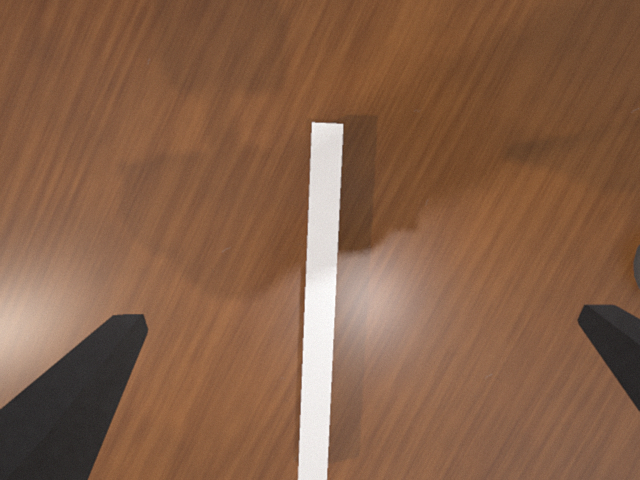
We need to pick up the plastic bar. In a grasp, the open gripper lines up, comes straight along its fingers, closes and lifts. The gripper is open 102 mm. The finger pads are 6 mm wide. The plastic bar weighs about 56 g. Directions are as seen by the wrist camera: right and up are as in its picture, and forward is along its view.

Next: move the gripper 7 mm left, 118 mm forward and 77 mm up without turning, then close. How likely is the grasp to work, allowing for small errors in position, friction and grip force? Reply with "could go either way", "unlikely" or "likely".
likely
